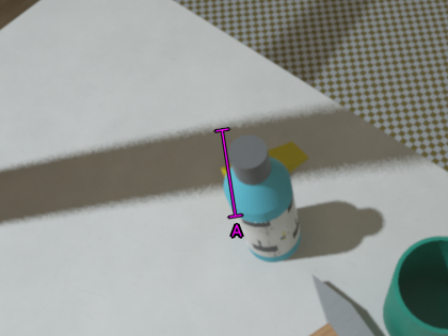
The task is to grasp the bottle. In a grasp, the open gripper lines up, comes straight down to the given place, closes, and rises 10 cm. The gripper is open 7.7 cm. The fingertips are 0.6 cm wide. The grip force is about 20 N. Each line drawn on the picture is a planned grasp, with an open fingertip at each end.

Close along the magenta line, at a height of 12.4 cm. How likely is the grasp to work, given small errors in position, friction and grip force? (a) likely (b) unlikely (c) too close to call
b
